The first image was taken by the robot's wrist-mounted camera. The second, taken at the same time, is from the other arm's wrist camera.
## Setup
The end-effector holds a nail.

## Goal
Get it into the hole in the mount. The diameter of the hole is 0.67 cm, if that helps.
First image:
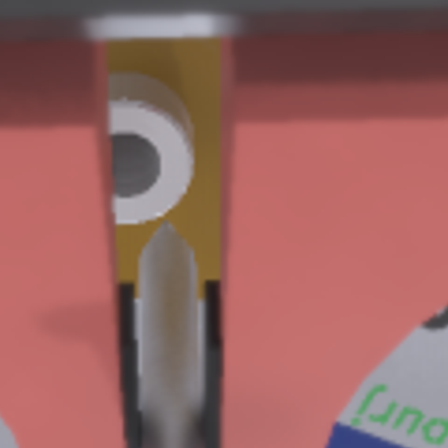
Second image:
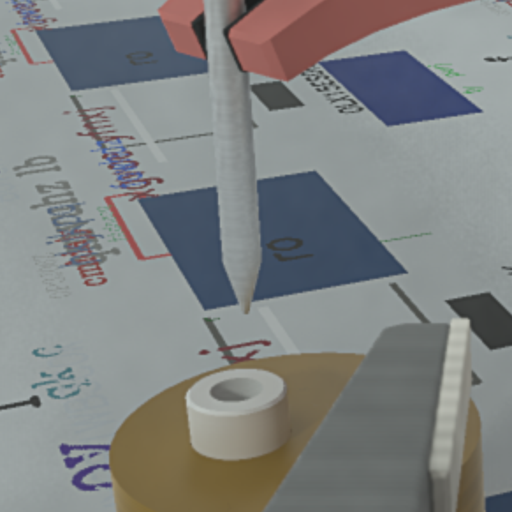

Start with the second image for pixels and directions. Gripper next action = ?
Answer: Shift the nail 2 mm left and 3 mm to the far side. Then slide it straight in.
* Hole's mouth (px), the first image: [125, 165]
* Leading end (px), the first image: [166, 224]
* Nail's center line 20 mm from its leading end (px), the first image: [169, 337]
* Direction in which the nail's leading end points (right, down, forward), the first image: [-0.02, -0.57, 0.82]
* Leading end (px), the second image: [245, 313]
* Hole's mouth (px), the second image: [236, 389]
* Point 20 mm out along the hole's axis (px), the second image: [220, 242]
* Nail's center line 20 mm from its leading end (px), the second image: [235, 156]
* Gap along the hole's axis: 12 mm
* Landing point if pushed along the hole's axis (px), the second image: [254, 398]
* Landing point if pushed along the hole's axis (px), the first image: [164, 165]
